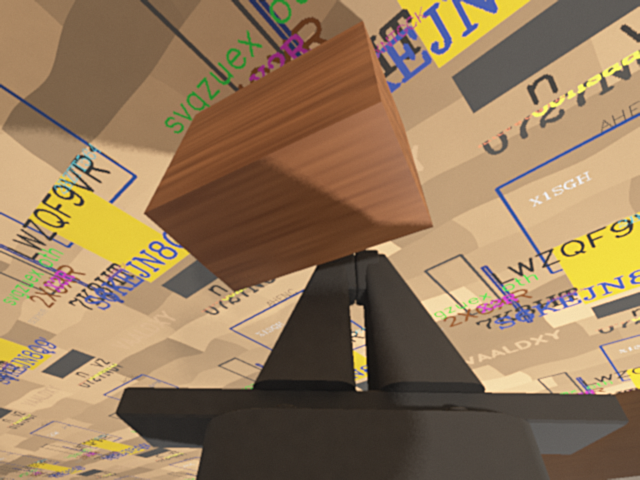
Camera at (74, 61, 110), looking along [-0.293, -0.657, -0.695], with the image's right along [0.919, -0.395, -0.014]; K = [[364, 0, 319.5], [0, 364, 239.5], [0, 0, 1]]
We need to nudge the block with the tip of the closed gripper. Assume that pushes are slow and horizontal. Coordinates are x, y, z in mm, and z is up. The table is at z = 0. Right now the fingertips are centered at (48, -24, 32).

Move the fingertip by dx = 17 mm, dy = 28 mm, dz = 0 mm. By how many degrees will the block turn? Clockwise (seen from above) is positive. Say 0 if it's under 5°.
-30
